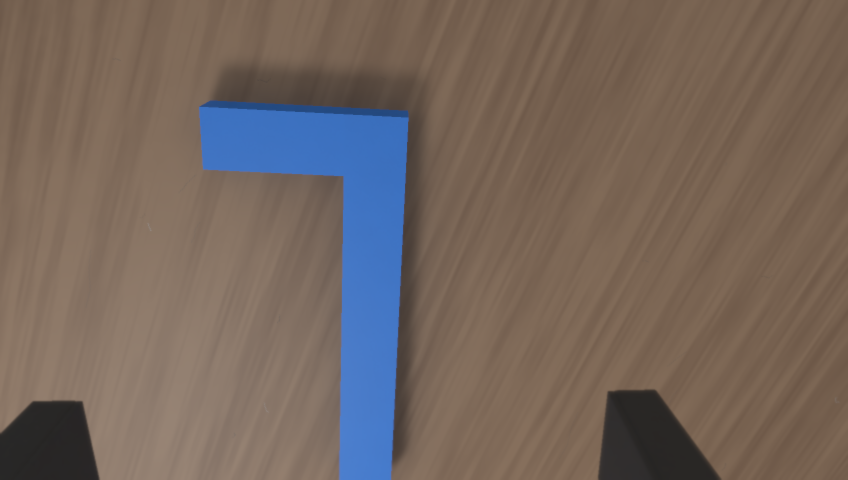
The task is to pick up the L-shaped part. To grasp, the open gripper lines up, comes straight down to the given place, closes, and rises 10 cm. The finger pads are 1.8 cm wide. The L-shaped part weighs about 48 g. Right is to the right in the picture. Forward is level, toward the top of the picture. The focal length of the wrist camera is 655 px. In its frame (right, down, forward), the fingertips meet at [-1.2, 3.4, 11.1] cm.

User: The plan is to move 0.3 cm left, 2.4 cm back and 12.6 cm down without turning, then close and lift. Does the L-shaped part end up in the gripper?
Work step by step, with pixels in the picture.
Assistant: Open fingertips: [252, 276] and [490, 272]
Their height above the table: 0.7 cm
Way in: clear.
The fingers overlap it by 0.7 cm from their tips.
Width at the pads: 2.1 cm
Once gripped, the pads press on it head-on.
Weight: about 48 g
Center of mass: [350, 276], 0.8 cm horizontally from the middle of where it's gripped
The pads can hold that.
Answer: Yes.
